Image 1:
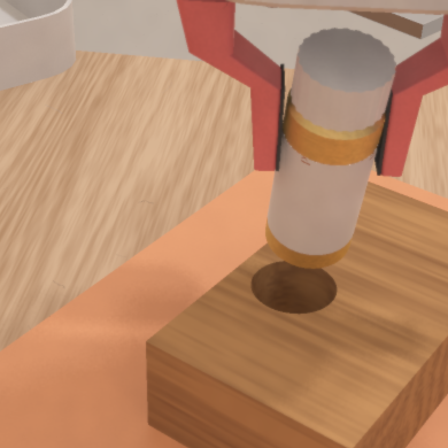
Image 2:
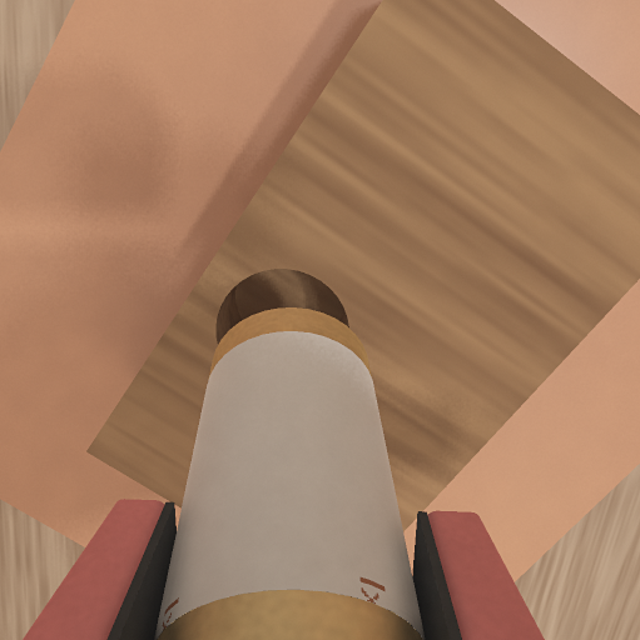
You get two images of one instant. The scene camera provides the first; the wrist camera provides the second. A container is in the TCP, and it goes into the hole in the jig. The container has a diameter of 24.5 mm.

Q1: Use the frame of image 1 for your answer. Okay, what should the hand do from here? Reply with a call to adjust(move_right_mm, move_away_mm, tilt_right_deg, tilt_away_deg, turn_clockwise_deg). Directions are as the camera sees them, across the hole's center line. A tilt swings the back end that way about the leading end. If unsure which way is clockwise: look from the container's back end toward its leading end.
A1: adjust(-2.4, -1.3, -4, 14, 0)
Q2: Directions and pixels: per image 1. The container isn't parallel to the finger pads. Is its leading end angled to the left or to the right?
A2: left
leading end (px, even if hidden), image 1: (306, 239)
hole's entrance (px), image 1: (293, 286)
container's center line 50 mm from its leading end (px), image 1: (336, 107)
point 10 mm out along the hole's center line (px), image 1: (296, 259)
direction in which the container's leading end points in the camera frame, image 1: [-0.08, 0.61, 0.78]
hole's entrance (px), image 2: (282, 333)
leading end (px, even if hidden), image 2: (290, 365)
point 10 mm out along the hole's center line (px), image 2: (277, 354)
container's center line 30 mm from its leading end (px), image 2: (290, 539)
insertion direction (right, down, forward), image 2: [0.05, -0.28, 0.96]
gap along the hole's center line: 16.3 mm
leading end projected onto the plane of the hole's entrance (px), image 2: (295, 328)
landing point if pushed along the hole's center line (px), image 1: (302, 284)
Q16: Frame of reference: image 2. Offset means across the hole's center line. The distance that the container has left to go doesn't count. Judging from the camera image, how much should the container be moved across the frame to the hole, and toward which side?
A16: 2.3 mm toward the left
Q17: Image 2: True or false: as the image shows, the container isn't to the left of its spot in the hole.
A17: True
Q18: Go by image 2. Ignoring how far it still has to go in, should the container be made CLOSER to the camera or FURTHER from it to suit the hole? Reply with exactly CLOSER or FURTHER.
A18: FURTHER
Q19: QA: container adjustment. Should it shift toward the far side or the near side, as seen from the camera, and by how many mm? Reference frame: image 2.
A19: Far side, 1.4 mm
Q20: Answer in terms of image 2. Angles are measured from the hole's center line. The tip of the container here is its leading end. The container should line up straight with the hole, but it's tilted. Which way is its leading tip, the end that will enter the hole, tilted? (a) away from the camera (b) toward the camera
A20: b
